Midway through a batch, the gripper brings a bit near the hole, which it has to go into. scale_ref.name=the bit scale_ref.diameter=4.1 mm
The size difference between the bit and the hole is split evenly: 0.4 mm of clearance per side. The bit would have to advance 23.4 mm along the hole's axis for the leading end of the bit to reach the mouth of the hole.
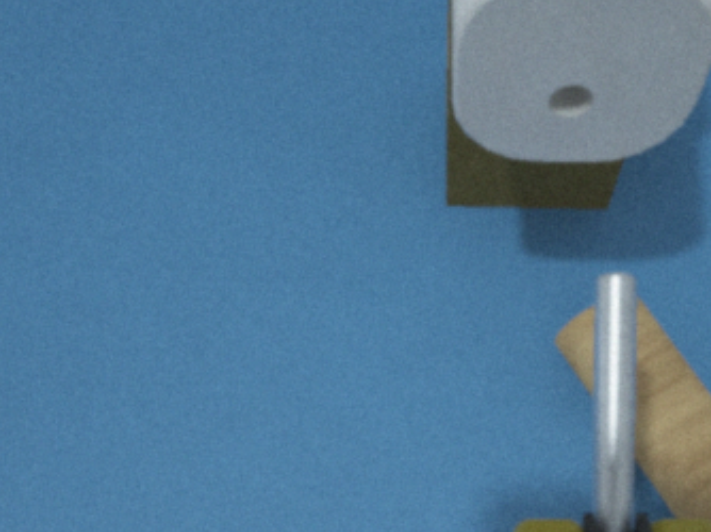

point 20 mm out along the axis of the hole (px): [578, 264]
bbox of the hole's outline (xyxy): [548, 85, 593, 117]
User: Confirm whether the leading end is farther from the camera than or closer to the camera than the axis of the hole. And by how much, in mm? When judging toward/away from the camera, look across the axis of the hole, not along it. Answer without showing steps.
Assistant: closer, 3.0 mm
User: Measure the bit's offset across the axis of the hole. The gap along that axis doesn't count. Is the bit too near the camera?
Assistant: Yes
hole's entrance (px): [571, 101]
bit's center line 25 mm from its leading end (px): [612, 530]
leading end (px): [616, 275]
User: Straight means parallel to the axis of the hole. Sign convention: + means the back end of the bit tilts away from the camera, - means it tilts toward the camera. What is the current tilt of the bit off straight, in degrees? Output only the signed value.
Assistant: +20
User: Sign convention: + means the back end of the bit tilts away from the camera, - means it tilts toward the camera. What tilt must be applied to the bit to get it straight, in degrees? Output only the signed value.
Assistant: -20
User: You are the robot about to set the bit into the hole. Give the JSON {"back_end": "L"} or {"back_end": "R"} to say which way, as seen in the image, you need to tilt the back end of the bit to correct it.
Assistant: {"back_end": "R"}
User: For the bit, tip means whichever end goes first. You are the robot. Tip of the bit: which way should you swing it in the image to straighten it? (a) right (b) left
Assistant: b
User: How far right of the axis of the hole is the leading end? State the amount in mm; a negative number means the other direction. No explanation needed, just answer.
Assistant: 3.7
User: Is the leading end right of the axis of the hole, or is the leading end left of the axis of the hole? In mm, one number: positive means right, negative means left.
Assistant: 3.7
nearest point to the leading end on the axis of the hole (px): [579, 293]
